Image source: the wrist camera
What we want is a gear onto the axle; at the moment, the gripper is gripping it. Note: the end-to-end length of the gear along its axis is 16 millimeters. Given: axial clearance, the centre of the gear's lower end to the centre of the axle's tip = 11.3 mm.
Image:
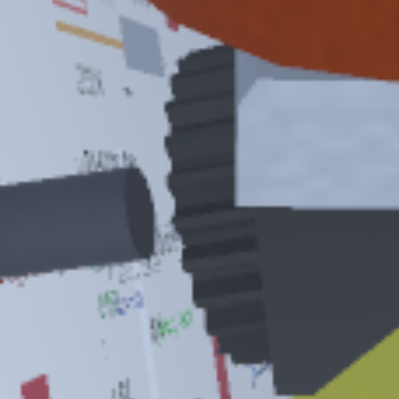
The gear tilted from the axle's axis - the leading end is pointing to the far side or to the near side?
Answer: Far side

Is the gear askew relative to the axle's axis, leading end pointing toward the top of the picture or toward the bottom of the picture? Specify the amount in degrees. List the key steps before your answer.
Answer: Leading end at [222, 208]
10 mm back along its center line: [296, 196]
If it were straight, that would be at [297, 198]
The difference has a component of 2.1 px toward the top of the picture
At about 7.89 px/mm, that's 2.1 / 7.89 = 0.3 mm
Its back end leans asin(0.3 / 10) = 2° that way, so its leading end points toward the bottom of the picture
Final answer: Down, 2°

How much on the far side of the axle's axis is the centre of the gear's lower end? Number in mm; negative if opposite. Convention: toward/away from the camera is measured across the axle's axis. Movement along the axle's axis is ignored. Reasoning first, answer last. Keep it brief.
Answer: Leading end at [222, 208], axle at [141, 212]
Gap along the axis ≈ 11.3 mm
Pushed straight on, it lands at [138, 220]
Its miss has a component of 3.2 px to the near side
Scale that way ≈ 2.33 px/mm
Offset = 3.2 / 2.33 = 1.4 mm
Final answer: -1.4

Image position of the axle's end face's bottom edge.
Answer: [147, 259]

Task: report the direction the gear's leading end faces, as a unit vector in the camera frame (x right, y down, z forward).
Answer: [-0.96, 0.15, 0.25]
